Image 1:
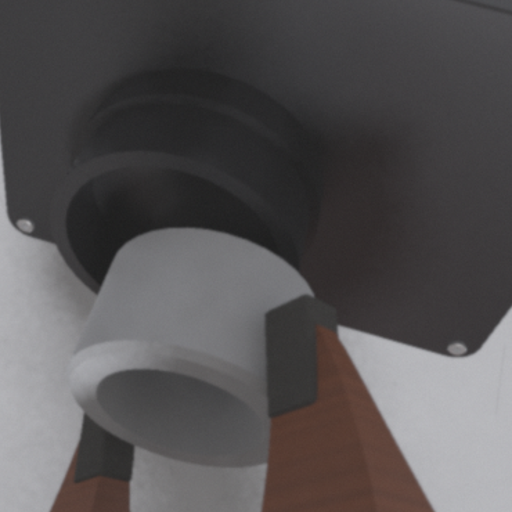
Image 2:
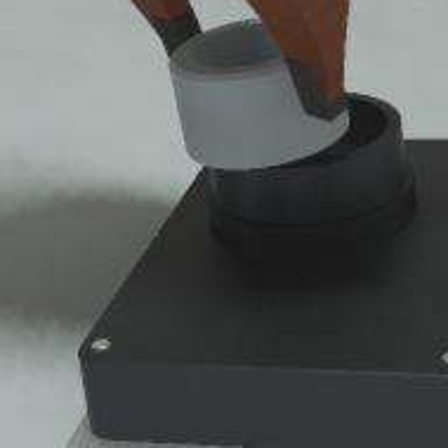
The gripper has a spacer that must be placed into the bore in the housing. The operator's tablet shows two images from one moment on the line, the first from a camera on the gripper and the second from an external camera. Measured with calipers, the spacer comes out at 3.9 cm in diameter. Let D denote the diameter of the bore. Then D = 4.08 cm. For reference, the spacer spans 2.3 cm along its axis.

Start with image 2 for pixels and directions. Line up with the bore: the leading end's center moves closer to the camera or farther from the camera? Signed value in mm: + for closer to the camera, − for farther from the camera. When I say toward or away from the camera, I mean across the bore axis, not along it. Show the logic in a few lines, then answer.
Image 2: leading end at (267, 133), bore at (303, 127)
Image 1: leading end at (212, 298), bore at (171, 252)
Let g be the gap along the axis, d the offset away from image 2's camera, and s the offset to the right in image 2
s ≈ -8.7 mm
In image 2 it looks -0.4 mm out along the axis: 0.92 g + 0.38 d = -0.4
In image 1 it looks 10.1 mm across the axis (right is positive): -0.91 d - 0.41 s = 10.1
Solving: g = 2.5 mm, d = -7.2 mm
Answer: -7.2

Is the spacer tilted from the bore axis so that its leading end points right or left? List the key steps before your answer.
Leading end at (267, 133)
20 mm back along its center line: (252, 54)
If it were straight, that would be at (258, 53)
The difference has a component of 6.1 px left
At about 4.32 px/mm, that's 6.1 / 4.32 = 1.4 mm
Its back end leans asin(1.4 / 20) = 4° that way, so its leading end points right
Answer: right

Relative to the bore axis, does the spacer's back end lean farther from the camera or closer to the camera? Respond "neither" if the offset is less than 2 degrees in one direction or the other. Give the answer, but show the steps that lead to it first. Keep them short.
If it were straight, the spacer would be seen about 67° from end-on
It's seen about 68° from end-on
Its back end leans 68 - 67 = 1° farther from the camera, so its leading end points closer to the camera
Answer: neither

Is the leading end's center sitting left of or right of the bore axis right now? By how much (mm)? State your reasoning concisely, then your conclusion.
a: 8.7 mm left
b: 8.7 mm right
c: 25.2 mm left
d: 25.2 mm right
Leading end at (267, 133), bore at (303, 127)
Gap along the axis ≈ 2.5 mm
Pushed straight in, it lands at (268, 143)
Its miss has a component of 36.7 px left
Scale that way ≈ 4.21 px/mm
Offset = 36.7 / 4.21 = 8.7 mm
Answer: a
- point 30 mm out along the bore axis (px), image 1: (112, 402)
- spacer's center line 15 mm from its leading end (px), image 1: (191, 372)
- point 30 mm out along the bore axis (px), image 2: (291, 9)
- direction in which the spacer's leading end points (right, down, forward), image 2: [0.17, 0.93, 0.34]
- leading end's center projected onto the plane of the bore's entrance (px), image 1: (215, 288)
